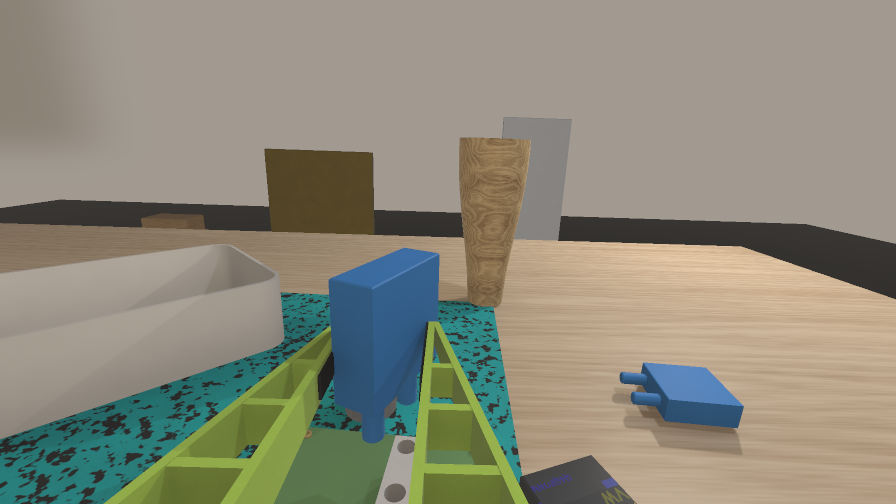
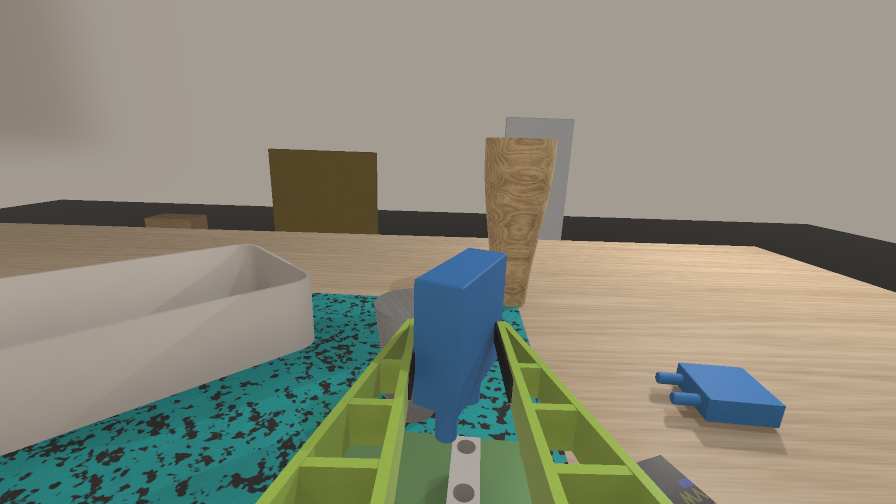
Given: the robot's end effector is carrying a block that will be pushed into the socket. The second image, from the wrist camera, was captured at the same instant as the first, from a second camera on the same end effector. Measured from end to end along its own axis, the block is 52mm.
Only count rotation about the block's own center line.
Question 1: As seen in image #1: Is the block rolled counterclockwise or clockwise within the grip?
clockwise
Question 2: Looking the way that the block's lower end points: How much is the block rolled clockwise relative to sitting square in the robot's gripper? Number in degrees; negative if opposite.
25
